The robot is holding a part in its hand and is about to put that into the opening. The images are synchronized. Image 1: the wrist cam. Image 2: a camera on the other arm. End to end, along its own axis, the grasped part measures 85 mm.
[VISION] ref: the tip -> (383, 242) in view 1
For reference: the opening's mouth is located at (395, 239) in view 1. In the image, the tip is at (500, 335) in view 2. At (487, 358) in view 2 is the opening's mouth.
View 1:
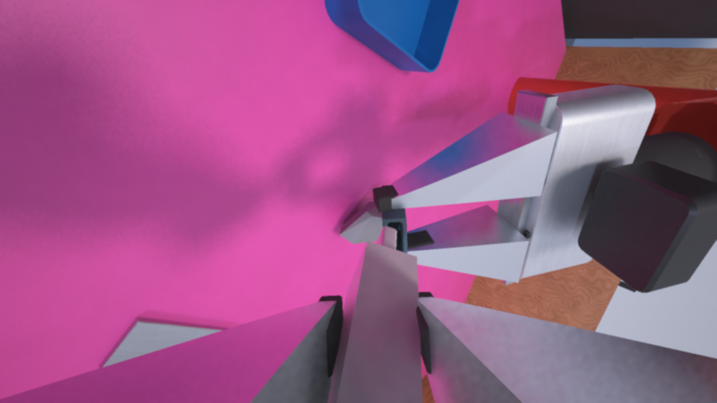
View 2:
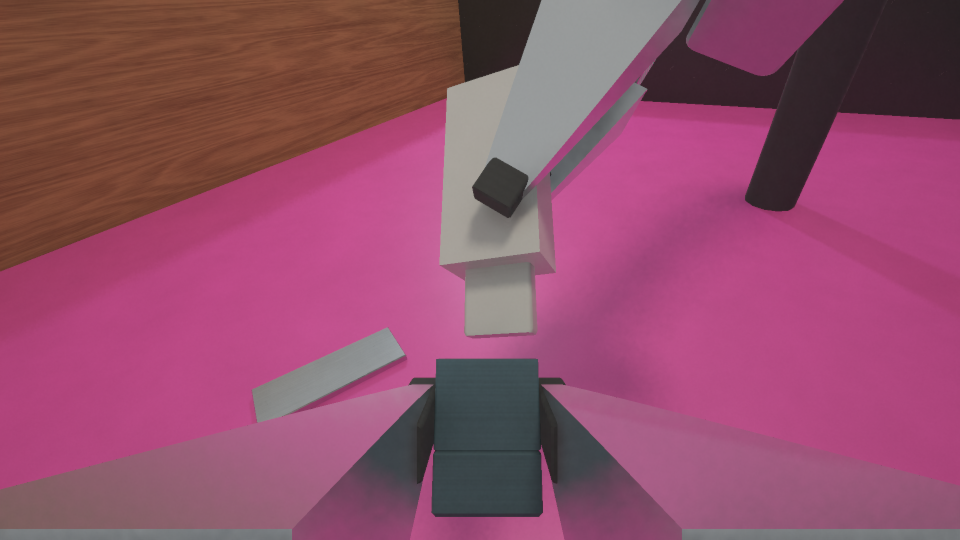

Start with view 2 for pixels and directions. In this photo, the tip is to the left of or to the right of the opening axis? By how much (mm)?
Right, 3.6 mm
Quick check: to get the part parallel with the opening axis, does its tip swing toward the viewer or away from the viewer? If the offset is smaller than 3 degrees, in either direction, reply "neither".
Away
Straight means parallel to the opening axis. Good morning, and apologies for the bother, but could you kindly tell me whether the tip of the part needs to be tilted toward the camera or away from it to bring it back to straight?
Away
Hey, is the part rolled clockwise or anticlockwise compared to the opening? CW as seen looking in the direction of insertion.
Clockwise
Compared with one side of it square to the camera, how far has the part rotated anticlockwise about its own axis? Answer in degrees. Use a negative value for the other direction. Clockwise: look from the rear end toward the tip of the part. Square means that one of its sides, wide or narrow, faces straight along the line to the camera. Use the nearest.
-20
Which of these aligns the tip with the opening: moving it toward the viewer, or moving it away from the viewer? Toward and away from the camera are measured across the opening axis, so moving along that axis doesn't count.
Toward
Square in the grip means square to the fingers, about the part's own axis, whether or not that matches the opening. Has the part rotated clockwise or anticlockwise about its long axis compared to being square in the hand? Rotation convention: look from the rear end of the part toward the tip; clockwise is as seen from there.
Clockwise
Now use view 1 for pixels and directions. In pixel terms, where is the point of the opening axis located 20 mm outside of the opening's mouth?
(397, 269)
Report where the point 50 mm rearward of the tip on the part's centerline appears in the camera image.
(372, 345)
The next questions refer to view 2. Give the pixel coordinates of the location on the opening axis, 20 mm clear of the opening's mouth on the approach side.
(487, 284)
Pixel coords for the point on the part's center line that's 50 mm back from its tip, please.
(498, 181)
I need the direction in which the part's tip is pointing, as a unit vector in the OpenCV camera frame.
[0.00, 0.94, -0.33]
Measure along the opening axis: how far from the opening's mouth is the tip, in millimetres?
6.3 mm
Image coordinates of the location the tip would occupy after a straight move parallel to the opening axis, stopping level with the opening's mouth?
(500, 358)
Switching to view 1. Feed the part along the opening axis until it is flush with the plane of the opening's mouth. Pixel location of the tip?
(383, 234)
